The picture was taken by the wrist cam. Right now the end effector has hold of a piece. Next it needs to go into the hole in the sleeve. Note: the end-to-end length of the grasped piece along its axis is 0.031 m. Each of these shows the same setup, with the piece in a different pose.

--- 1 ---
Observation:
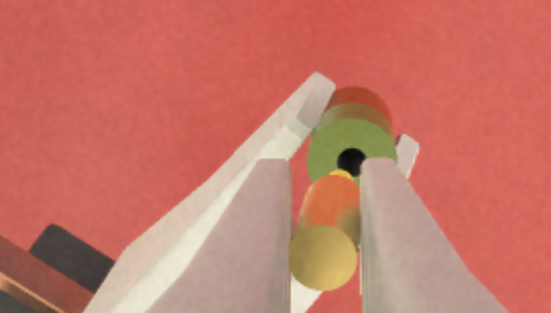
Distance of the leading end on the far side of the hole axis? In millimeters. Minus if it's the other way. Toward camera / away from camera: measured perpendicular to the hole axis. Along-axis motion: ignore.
-1.3
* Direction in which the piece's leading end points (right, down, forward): [0.04, -0.28, 0.96]

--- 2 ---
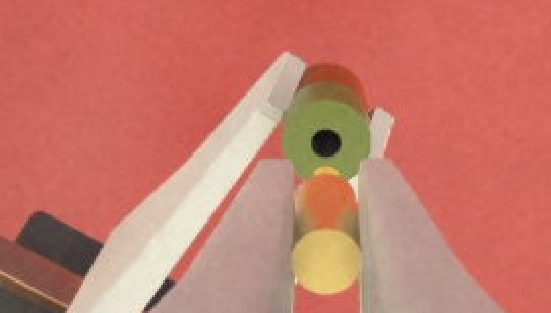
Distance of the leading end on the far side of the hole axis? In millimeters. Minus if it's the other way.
0.0
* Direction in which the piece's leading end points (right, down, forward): [-0.04, -0.31, 0.95]
